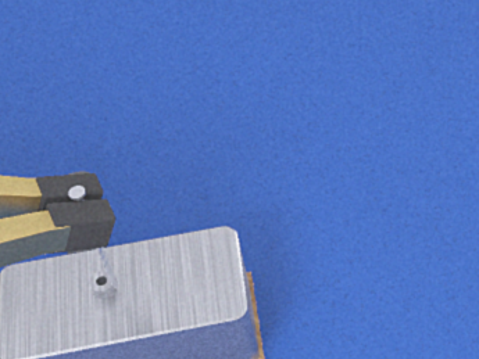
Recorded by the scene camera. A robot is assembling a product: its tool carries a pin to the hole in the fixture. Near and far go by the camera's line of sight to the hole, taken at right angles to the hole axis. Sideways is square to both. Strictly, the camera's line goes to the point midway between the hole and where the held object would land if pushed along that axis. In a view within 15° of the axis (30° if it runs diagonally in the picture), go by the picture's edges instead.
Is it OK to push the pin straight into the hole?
No. Move the pin 0.39 cm left and 0.67 cm farther from the camera. Then slide it straight in.
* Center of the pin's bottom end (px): (117, 289)
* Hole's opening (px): (101, 280)
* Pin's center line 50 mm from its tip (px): (82, 205)
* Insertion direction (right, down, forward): [0.01, 0.63, 0.78]
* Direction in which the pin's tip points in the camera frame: [0.01, 0.64, 0.77]
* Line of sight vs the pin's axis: 36 degrees
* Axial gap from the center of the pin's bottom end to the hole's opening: 0.05 cm
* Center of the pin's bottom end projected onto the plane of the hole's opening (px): (117, 290)
